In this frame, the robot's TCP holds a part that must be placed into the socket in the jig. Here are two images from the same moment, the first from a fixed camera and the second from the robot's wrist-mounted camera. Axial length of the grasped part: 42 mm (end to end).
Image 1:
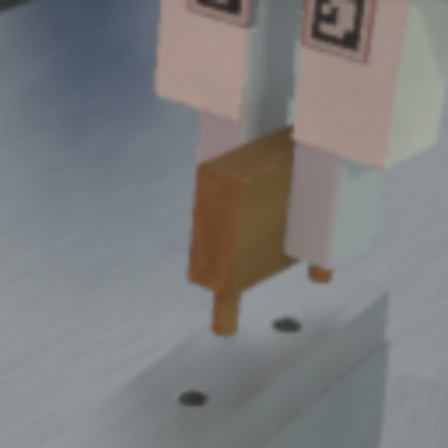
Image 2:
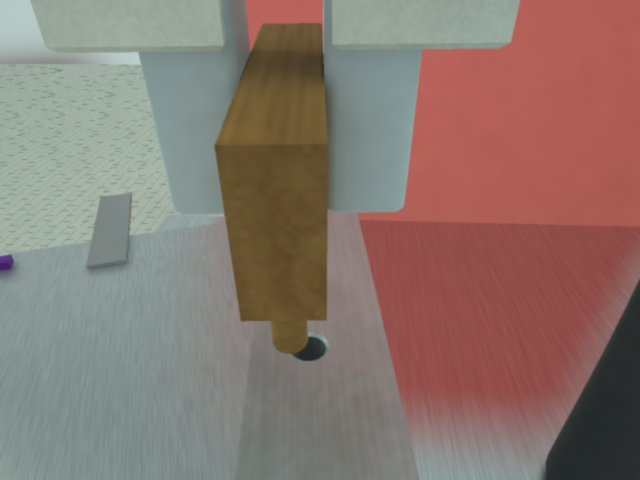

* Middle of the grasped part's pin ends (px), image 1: (273, 305)
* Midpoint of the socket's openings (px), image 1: (241, 359)
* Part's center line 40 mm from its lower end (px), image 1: (291, 147)
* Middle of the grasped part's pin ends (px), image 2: (294, 267)
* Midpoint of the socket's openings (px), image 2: (307, 286)
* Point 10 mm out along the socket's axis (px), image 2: (306, 251)
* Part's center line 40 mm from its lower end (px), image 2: (284, 75)
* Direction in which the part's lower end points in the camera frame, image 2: [0.01, 0.80, 0.59]
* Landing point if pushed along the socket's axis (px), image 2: (296, 311)
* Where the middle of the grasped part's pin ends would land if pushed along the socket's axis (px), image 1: (271, 346)

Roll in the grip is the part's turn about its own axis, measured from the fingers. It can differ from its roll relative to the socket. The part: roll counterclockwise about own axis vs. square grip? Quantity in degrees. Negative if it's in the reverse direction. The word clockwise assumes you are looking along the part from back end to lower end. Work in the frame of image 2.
0

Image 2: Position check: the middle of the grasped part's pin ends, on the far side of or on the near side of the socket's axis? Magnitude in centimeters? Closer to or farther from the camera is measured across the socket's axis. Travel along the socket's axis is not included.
Near side, 0.9 cm

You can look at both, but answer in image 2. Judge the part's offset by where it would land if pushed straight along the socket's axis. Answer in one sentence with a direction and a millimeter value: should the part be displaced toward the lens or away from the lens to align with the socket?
It should be displaced 9 mm away from the lens.

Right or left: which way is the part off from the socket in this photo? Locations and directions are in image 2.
It's off to the left.

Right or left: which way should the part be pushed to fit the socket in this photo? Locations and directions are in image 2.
It should be pushed to the right.

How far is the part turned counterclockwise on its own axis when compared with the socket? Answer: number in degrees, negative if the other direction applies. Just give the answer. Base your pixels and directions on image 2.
-2

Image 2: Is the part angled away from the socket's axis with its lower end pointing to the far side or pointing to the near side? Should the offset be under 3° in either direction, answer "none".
Far side

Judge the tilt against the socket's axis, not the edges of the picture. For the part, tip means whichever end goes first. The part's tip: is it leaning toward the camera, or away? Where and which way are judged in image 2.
away

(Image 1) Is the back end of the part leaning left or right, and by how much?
Right, 3°

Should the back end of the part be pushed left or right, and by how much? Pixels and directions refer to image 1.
Left, 3°
